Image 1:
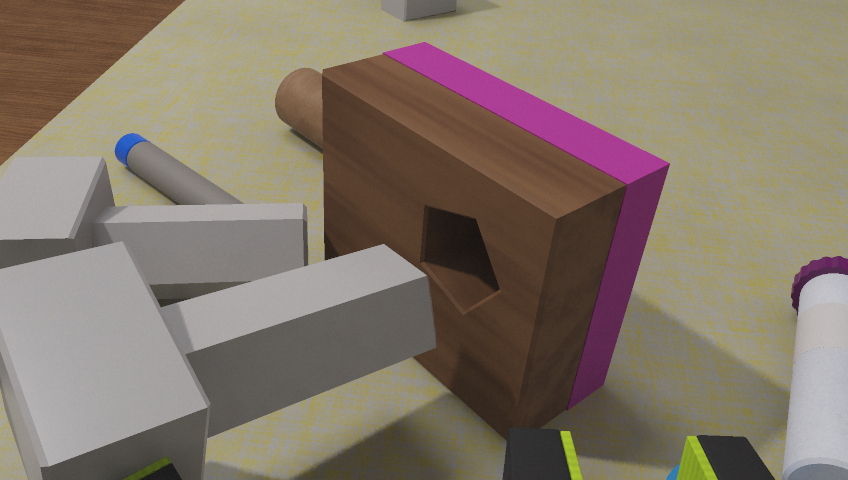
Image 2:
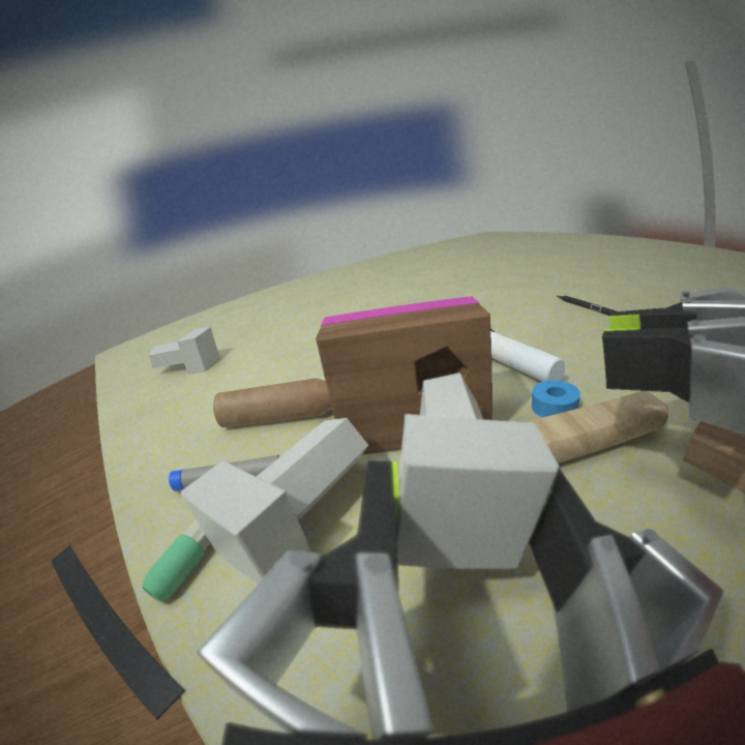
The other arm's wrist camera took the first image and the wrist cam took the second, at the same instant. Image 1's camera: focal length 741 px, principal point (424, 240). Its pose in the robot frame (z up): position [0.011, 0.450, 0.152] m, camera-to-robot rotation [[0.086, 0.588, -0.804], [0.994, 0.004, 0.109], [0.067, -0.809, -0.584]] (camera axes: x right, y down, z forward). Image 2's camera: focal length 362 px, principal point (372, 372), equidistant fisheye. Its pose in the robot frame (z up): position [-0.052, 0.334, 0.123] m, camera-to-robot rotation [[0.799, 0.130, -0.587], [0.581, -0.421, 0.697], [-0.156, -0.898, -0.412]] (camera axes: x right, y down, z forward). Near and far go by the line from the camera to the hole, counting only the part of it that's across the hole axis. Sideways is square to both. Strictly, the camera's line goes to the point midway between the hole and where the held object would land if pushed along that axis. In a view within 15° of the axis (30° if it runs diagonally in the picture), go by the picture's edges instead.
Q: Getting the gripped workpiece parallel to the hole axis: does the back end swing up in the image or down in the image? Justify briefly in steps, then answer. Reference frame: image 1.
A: Leading end at (406, 301)
50 mm back along its center line: (200, 371)
If it were straight, that would be at (210, 398)
The difference has a component of 28.9 px up in the image
At about 5.07 px/mm, that's 28.9 / 5.07 = 5.7 mm
Its back end leans asin(5.7 / 50) = 7° that way, so its leading end points down in the image
Answer: Down
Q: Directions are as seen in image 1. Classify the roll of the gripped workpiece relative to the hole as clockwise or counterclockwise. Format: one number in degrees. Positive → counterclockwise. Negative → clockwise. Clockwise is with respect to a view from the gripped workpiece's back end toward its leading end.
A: -12
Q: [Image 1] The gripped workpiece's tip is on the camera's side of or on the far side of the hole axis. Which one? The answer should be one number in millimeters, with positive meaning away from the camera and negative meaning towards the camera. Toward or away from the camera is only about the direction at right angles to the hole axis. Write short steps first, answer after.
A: Image 1: leading end at (406, 301), hole at (455, 259)
Image 2: leading end at (446, 398), hole at (440, 374)
Let g be the gap along the axis, d the offset away from image 1's camera, and s the offset downward in image 1
s ≈ 3.8 mm
In image 1 it looks 14.7 mm out along the axis: 0.81 g + 0.58 d - 0.01 s = 14.7
In image 2 it looks -1.3 mm across the axis (right is positive): -0.83 d + 0.56 s = -1.3
Solving: g = 15.2 mm, d = 4.1 mm
Answer: +4.1
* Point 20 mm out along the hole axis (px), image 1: (390, 290)
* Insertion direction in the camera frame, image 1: [0.76, -0.34, 0.56]
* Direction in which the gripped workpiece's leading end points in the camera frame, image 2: [0.10, -0.35, 0.93]
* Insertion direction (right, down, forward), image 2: [0.01, -0.42, 0.91]
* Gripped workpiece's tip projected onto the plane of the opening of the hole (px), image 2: (441, 384)
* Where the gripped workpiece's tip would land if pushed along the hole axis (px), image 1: (453, 277)
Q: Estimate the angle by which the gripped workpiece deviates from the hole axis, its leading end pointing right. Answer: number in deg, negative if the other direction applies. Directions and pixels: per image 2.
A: +3
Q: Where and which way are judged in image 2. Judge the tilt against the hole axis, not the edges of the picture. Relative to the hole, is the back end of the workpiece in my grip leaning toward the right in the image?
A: No
